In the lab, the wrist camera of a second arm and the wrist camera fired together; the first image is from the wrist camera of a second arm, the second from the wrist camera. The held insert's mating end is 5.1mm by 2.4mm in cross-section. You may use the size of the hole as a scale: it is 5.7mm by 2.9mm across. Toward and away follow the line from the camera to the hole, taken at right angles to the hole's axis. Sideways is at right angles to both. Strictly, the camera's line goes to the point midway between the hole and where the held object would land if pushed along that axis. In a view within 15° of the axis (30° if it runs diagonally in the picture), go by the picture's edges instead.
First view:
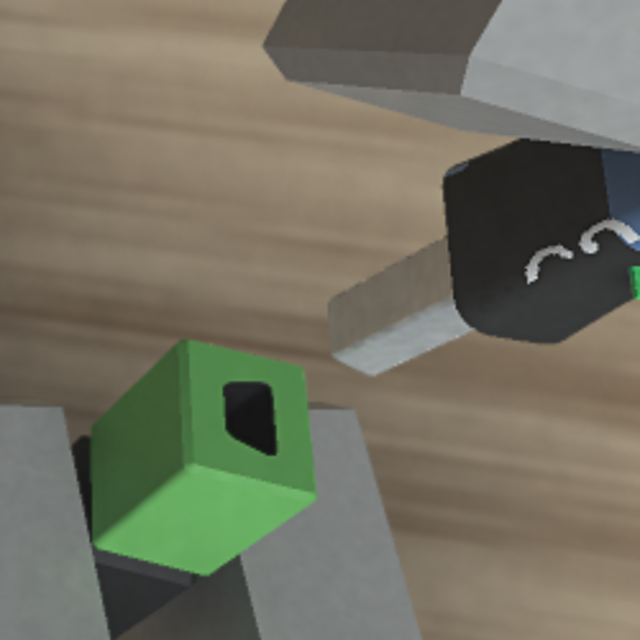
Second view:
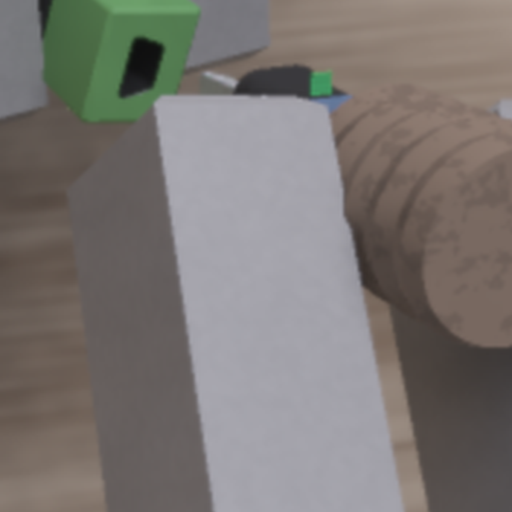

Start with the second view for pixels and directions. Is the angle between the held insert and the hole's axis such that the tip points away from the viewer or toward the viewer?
away

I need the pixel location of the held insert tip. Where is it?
(213, 101)

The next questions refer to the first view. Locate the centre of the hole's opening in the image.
(249, 414)

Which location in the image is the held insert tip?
(349, 332)

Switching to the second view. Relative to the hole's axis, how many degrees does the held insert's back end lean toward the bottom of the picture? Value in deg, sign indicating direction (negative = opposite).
-6.6

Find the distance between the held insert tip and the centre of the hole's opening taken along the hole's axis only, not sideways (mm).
10

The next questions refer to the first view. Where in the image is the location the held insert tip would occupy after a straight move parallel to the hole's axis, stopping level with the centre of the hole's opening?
(234, 426)

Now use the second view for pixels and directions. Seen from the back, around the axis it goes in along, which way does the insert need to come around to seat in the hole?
Clockwise

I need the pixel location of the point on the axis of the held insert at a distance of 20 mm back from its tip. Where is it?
(353, 169)

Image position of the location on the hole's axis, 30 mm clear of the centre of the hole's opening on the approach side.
(344, 245)

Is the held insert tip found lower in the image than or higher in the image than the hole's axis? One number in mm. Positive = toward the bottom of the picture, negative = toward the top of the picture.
-2

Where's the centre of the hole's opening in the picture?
(142, 67)

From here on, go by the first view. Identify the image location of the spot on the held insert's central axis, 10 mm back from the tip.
(519, 245)

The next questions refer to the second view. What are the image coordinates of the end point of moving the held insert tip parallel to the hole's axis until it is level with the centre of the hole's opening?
(157, 53)

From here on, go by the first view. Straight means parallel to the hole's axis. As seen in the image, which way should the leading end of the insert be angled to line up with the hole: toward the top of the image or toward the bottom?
bottom

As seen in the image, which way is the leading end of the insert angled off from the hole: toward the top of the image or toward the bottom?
top
